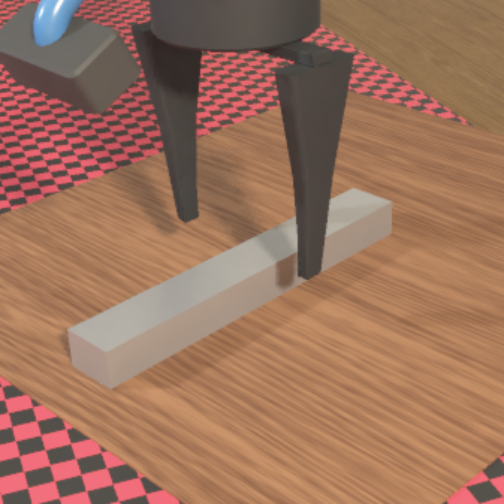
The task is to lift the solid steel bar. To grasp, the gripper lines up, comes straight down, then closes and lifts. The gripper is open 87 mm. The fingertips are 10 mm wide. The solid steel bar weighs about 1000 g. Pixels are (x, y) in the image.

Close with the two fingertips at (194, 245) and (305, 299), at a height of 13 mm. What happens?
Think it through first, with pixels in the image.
Way in: clear.
The fingers overlap it by 8 mm from their tips.
Width at the pads: 29 mm
Once gripped, the pads press on it head-on.
Weight: about 1000 g
Center of mass: (246, 276), 1 mm horizontally from the middle of where it's gripped
The pads can hold that.
Answer: It's held firmly, and lifts cleanly.
